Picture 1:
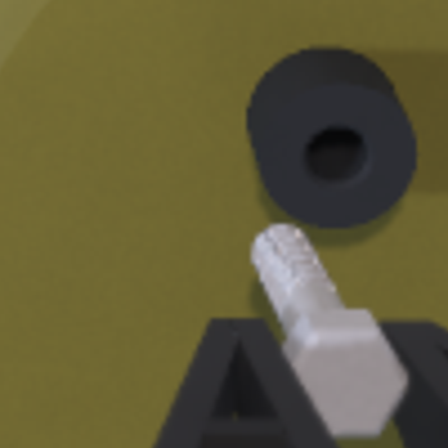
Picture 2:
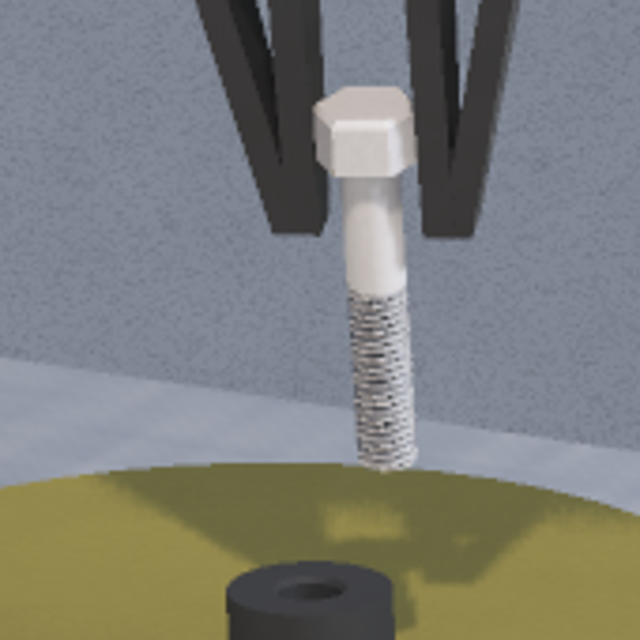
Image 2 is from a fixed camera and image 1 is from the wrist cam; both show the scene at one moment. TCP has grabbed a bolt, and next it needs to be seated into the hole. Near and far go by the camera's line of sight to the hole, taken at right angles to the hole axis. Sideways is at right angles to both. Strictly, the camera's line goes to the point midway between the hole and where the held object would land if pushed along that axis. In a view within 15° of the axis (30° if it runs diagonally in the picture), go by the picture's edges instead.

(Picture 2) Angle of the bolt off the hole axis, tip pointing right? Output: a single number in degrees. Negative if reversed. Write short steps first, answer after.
Tip at (387, 459)
30 mm back along its center line: (367, 128)
If it were straight, that would be at (378, 108)
The difference has a component of 12.2 px left
At about 12.42 px/mm, that's 12.2 / 12.42 = 1.0 mm
Its back end leans asin(1.0 / 30) = 2° that way, so its tip points right
So: 2

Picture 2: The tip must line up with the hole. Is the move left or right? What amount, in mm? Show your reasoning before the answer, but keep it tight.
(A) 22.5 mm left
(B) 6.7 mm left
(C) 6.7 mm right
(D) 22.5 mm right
Tip at (387, 459), hole at (309, 588)
Gap along the axis ≈ 10.0 mm
Pushed straight in, it lands at (390, 573)
Its miss has a component of 81.3 px right
Scale that way ≈ 12.17 px/mm
Offset = 81.3 / 12.17 = 6.7 mm
So: B

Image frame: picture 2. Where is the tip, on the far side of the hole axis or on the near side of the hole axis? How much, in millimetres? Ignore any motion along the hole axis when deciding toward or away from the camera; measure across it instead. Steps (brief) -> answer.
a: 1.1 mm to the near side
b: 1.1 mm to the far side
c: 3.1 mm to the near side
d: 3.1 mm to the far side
Picture 2: tip at (387, 459), hole at (309, 588)
Picture 1: tip at (281, 251), hole at (338, 157)
Let g be the gap along the axis, d the offset away from picture 2's camera, and s the offset to the right in picture 2
s ≈ 6.7 mm
In picture 2 it looks 10.5 mm out along the axis: 0.95 g + 0.33 d = 10.5
In picture 1 it looks 5.7 mm out along the axis: 0.42 g + 0.89 d - 0.19 s = 5.7
Solving: g = 10.0 mm, d = 3.1 mm
So: d

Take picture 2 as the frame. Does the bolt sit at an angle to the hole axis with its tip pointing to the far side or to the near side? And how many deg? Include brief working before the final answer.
If it were straight, the bolt would be seen about 72° from end-on
It's seen about 63° from end-on
Its back end leans 72 - 63 = 9° to the near side, so its tip points to the far side
So: far side, 9°

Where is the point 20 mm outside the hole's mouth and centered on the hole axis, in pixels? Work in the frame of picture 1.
(377, 258)

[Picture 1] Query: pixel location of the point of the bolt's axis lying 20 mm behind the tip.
(319, 328)

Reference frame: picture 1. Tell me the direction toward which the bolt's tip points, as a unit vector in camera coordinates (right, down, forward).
[0.02, -0.16, 0.99]

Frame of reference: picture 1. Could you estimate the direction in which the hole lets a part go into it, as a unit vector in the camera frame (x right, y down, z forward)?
[0.03, -0.32, 0.95]

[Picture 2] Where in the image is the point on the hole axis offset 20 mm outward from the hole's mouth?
(303, 356)

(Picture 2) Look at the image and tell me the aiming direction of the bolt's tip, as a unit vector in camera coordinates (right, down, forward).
[0.11, 0.90, 0.42]

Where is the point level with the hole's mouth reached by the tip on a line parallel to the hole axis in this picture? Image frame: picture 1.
(266, 201)

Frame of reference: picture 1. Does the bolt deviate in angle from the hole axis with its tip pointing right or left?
left

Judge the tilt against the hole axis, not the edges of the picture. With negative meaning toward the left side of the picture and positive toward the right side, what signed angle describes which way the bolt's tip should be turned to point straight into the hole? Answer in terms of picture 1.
+3°
